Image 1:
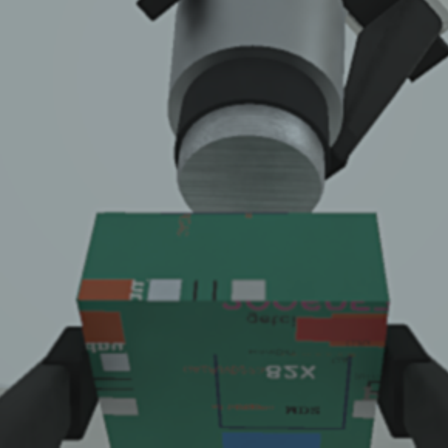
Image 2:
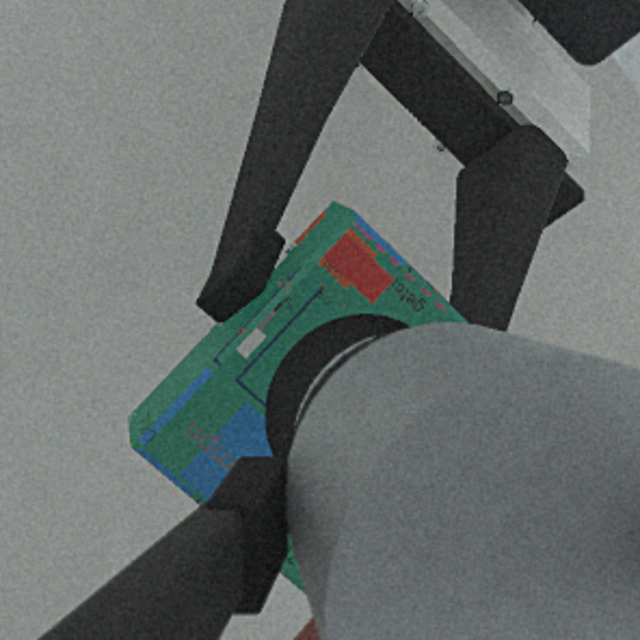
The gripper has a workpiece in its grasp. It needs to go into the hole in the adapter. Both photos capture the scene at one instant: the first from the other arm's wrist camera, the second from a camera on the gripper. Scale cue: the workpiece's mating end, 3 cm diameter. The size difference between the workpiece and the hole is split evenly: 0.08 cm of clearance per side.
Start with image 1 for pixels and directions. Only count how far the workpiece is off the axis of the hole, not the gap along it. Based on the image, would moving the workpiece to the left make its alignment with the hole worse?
No
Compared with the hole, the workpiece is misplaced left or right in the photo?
Right
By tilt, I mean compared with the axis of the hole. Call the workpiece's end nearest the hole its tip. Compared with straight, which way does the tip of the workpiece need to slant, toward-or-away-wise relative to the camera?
Toward the camera
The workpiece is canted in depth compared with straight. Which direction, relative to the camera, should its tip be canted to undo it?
Toward the camera
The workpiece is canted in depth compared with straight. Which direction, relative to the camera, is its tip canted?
Away from the camera
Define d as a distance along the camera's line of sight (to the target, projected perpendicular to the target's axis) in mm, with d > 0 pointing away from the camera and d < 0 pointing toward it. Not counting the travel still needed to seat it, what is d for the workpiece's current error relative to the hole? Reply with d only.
-2
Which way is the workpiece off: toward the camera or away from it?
Toward the camera, 2 mm.
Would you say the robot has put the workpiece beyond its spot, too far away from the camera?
No
